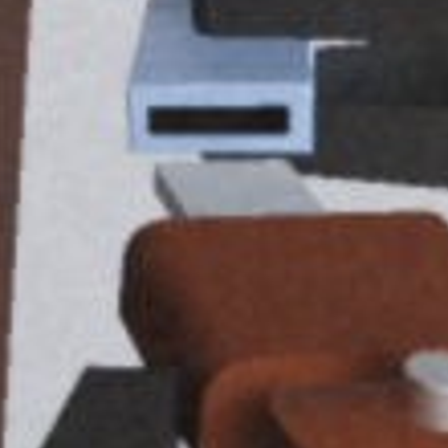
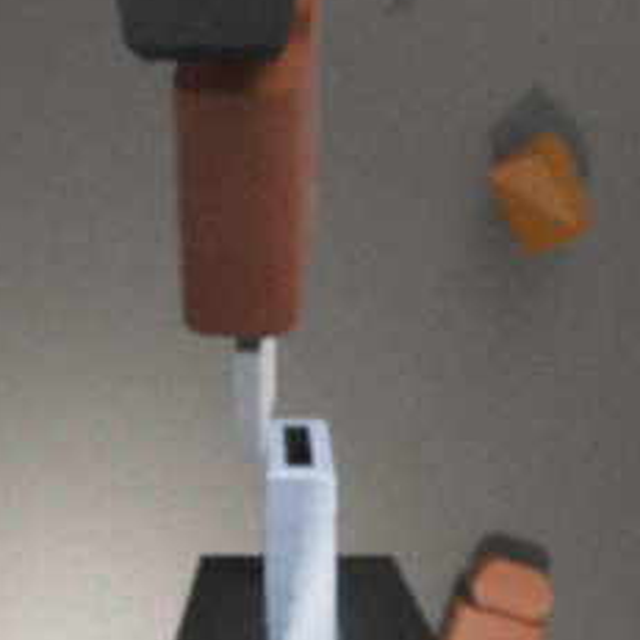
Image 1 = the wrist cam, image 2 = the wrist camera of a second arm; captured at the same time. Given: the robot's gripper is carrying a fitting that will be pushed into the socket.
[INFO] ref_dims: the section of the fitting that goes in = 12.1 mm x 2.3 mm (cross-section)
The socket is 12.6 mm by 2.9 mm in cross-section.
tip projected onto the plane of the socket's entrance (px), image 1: (219, 163)
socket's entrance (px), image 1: (218, 120)

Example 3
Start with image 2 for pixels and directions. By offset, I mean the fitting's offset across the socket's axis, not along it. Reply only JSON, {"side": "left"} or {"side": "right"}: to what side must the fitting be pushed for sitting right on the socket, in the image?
{"side": "right"}

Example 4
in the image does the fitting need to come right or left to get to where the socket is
right
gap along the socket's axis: 2.1 mm

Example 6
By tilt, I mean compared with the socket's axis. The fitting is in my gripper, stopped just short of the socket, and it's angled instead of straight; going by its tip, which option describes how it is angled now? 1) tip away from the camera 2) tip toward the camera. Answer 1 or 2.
1

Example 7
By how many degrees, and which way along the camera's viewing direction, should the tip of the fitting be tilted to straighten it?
19.3° toward the camera

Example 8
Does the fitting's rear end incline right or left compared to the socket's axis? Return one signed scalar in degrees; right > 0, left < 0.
-0.5
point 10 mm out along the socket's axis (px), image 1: (212, 166)
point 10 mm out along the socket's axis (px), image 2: (298, 347)
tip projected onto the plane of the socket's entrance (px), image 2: (257, 444)

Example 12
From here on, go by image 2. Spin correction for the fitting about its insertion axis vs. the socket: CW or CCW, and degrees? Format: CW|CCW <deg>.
CCW 7.2

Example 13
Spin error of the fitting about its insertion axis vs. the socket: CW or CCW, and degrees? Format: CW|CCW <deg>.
CW 7.2
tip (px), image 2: (257, 424)
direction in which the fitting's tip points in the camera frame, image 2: [0.02, 0.88, 0.48]
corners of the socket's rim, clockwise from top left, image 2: (281, 424), (309, 424), (315, 467), (284, 467)
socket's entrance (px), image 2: (297, 444)
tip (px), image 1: (218, 172)
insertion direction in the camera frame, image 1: [0.02, -0.24, 0.97]
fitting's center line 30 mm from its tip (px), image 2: (252, 155)
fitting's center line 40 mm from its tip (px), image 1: (379, 401)
